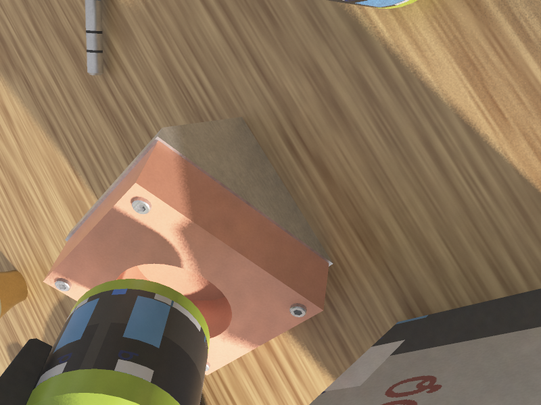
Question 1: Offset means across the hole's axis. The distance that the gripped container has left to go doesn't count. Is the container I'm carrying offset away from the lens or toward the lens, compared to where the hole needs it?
It's offset toward the lens.
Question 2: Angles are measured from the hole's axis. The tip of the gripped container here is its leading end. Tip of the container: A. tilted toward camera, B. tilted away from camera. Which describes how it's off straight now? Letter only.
B
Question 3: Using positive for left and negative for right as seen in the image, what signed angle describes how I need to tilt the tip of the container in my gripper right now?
-3°
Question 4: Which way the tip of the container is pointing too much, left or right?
It points too much to the left.
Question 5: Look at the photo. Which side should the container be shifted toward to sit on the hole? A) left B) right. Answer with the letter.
B
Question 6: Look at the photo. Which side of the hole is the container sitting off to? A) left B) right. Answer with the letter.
A
